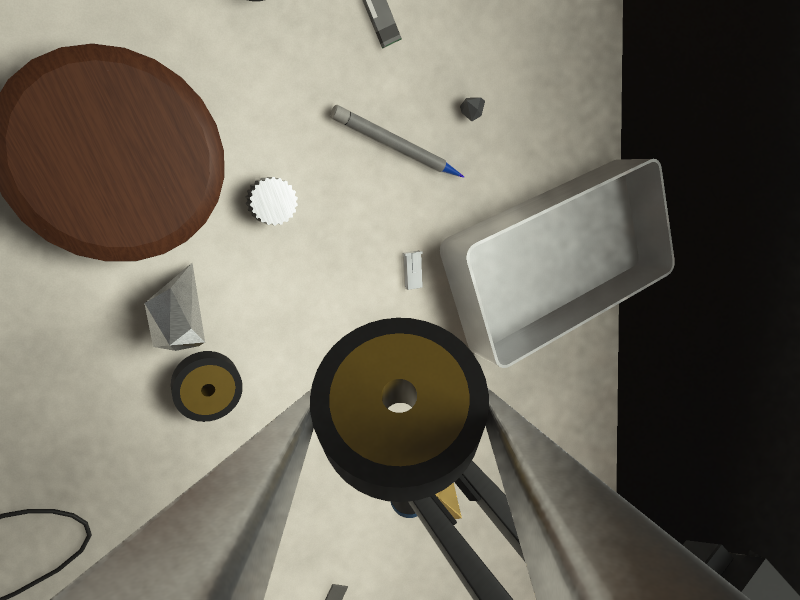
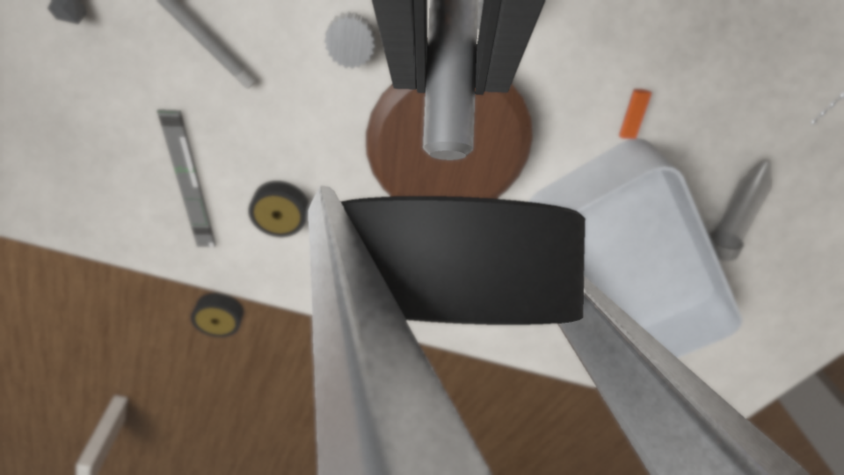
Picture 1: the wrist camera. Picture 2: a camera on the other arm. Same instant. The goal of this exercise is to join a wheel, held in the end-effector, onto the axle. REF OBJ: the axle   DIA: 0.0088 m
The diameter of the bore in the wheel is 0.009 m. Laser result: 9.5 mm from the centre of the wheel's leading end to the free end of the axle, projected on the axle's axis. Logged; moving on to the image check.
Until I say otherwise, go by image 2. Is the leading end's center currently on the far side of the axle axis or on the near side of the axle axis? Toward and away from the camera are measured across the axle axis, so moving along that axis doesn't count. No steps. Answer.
Far side
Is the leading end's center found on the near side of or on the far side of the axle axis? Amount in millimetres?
4 mm to the far side
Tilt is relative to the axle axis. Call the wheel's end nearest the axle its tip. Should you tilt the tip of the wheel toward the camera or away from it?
away
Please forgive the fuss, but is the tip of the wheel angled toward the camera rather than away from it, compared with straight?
Yes
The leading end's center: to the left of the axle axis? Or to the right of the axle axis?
Right
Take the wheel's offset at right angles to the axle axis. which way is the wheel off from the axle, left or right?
right
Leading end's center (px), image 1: [400, 418]
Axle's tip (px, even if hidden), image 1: [414, 434]
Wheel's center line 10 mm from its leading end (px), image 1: [399, 405]
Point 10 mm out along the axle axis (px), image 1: [414, 424]
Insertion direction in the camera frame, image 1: [0.00, 0.50, 0.87]
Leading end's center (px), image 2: [454, 212]
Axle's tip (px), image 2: [447, 155]
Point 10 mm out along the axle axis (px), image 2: [445, 212]
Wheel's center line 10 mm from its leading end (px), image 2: [452, 268]
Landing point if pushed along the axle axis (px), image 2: [456, 161]
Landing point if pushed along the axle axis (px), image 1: [400, 428]
